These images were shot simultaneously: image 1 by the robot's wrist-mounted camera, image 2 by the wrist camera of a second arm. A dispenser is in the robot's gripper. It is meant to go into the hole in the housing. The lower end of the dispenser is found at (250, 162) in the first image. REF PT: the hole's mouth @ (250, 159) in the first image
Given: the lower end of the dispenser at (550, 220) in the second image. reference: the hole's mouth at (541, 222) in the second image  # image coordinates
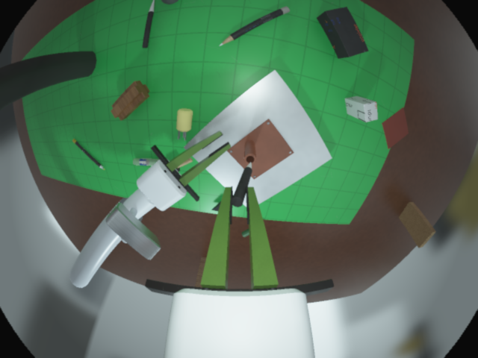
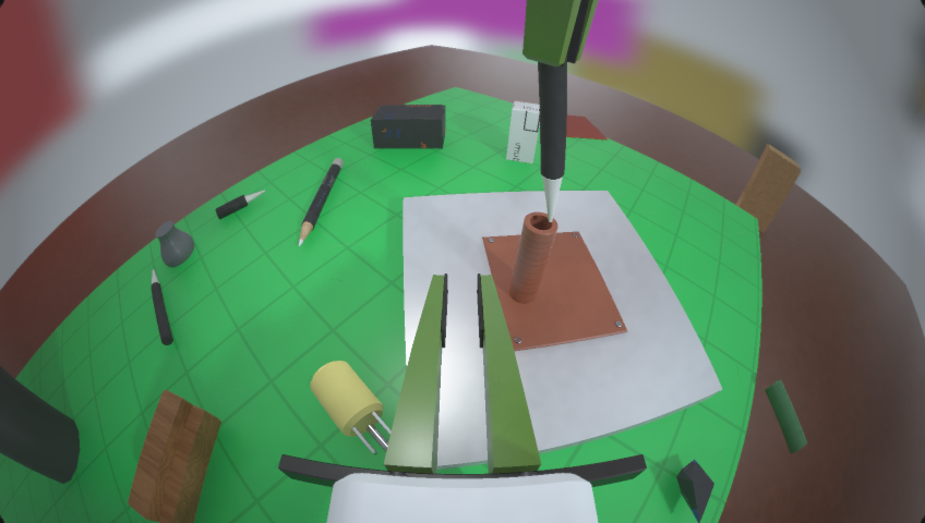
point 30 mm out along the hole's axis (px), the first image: (250, 170)
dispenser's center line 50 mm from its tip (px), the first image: (245, 177)
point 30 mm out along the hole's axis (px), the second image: (553, 171)
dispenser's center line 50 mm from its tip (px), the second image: (553, 130)
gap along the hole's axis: 2.4 mm
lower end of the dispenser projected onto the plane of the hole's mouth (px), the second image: (549, 224)
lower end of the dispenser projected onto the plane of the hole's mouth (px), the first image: (250, 162)
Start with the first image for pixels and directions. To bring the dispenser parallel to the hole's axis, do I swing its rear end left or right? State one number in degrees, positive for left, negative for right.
-7
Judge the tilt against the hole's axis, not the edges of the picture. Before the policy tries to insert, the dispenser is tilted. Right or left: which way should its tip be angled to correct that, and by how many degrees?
Left, 7 degrees
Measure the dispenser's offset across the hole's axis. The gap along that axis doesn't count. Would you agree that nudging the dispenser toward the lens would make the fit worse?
No
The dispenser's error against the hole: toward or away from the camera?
Away
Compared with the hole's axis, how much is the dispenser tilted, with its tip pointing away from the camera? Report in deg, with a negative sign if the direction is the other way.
8
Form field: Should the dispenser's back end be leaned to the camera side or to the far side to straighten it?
The back end should be leaned 8° to the far side.
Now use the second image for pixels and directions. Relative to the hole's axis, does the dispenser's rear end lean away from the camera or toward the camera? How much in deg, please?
toward, 6 degrees
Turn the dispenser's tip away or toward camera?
toward
